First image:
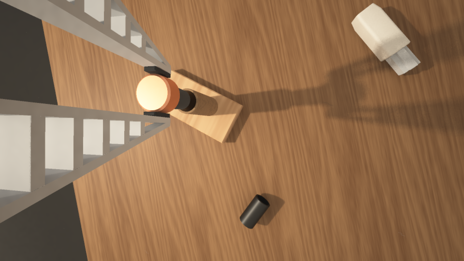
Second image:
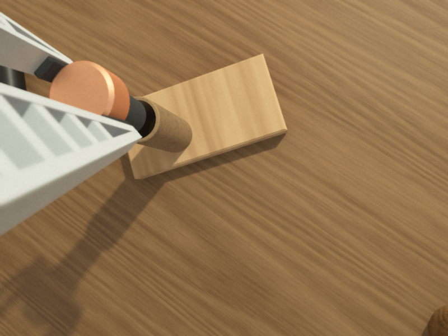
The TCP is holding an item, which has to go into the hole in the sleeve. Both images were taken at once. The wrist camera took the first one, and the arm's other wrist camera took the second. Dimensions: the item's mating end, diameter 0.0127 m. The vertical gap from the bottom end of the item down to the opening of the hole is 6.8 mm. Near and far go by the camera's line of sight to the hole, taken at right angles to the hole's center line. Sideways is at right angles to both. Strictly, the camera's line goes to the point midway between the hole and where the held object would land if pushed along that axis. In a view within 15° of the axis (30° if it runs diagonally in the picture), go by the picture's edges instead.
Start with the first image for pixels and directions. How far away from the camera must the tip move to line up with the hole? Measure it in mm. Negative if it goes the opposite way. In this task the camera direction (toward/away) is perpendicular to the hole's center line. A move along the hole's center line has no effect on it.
-0.1

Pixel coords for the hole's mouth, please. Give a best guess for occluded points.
[186, 101]

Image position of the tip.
[181, 99]

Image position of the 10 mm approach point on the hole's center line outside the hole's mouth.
[178, 99]

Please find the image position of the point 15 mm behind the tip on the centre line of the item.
[168, 96]

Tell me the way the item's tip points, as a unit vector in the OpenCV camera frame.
[0.21, -0.04, 0.98]

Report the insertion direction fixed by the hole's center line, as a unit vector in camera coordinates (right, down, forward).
[0.22, -0.04, 0.98]

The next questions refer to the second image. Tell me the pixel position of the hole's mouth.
[137, 119]

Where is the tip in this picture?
[129, 116]

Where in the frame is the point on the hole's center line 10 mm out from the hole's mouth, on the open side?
[124, 114]

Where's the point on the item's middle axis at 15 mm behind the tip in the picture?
[106, 106]

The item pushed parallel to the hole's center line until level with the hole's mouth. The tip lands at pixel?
[137, 119]

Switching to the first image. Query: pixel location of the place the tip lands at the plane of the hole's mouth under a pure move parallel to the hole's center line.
[186, 100]

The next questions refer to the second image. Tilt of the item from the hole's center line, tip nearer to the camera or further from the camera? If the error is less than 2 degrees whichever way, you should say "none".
none

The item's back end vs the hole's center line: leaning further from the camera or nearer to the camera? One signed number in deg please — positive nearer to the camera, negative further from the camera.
0
